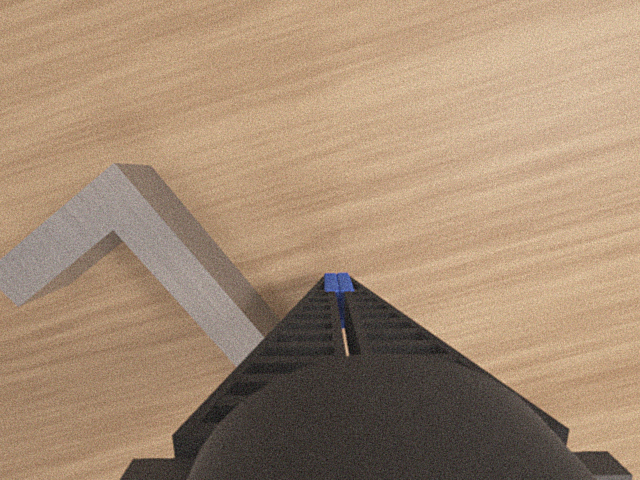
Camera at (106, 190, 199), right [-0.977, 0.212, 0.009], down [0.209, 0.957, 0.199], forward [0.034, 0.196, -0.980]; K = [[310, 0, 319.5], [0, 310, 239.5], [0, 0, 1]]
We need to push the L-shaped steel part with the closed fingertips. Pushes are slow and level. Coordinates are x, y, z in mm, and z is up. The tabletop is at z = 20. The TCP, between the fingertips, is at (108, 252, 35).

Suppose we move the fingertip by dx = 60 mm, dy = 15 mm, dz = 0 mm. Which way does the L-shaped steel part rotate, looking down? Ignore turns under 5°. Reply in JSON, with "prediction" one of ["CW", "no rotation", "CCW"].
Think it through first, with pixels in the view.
The push goes from (336, 289) to (239, 334).
In the view, it goes mostly left.
The center of mass is at (184, 285).
The push's line passes below the center of mass.
Pushing left, below the center of mass, turns it clockwise.
Answer: {"prediction": "CW"}
